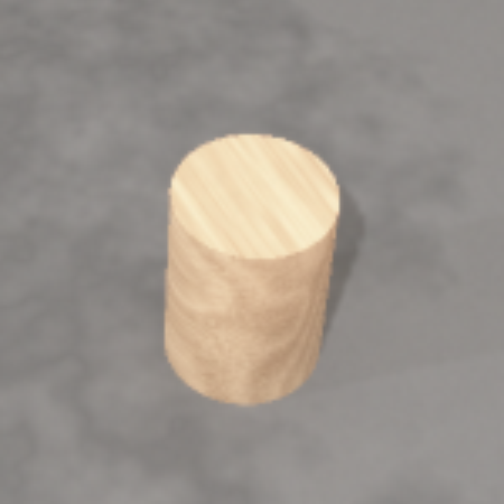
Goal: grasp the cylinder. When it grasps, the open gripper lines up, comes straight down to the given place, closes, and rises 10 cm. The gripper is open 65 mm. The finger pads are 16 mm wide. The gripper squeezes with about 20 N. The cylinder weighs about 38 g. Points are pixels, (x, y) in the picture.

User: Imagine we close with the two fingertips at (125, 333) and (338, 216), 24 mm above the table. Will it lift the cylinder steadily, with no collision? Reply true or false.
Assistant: true
